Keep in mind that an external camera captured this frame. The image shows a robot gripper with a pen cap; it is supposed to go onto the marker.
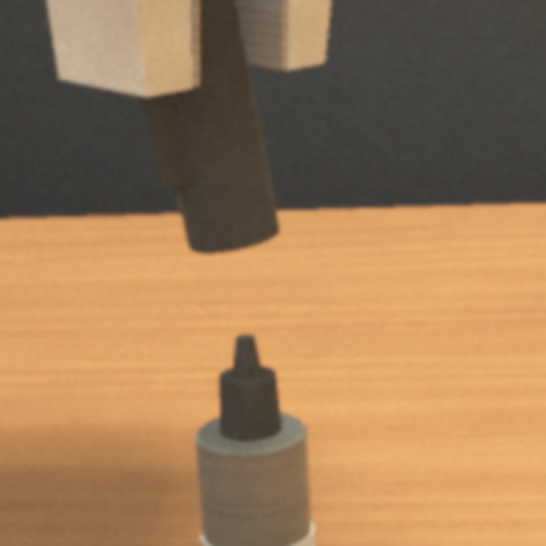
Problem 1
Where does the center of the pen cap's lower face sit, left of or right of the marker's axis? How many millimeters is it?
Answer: Left, 0.6 mm
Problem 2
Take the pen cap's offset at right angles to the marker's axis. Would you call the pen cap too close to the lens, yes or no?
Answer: No
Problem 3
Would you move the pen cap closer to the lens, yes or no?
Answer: Yes
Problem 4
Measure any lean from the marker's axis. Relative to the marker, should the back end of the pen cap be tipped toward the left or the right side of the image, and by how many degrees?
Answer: Toward the right side, 8 degrees
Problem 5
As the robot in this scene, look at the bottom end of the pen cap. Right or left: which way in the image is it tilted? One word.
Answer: right
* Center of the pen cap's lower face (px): [234, 240]
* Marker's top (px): [245, 337]
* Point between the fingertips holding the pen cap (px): [197, 70]
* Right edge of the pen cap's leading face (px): [280, 231]
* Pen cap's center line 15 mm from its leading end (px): [214, 140]
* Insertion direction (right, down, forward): [0.03, 0.94, 0.33]
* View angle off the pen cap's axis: 76°
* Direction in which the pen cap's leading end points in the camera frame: [0.17, 0.93, 0.32]
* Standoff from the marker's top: 11.8 mm
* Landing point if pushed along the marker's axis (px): [239, 316]
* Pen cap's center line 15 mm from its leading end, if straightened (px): [228, 139]
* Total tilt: 8°
